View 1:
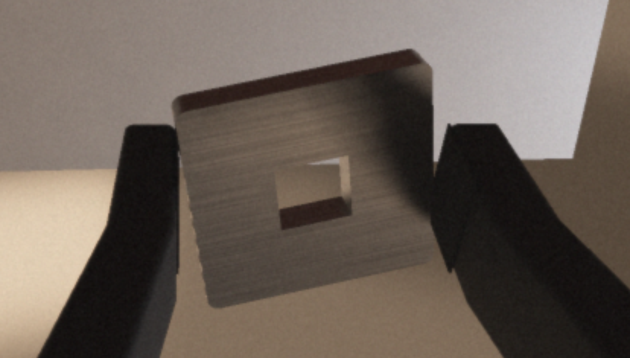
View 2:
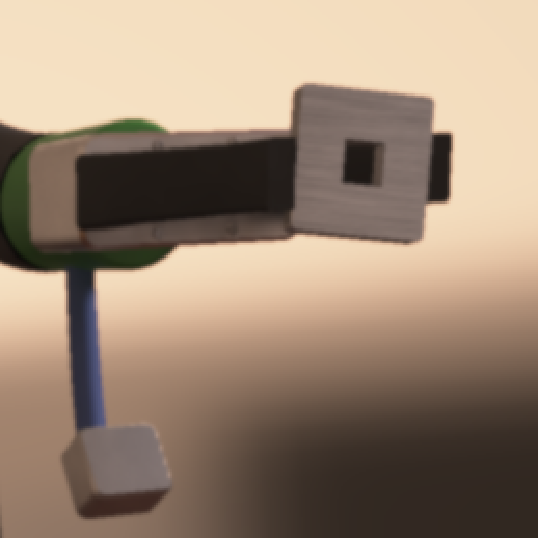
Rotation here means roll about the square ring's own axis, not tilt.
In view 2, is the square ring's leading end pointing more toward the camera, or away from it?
toward

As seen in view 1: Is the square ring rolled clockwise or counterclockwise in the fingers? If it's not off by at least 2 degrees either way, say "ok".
counterclockwise
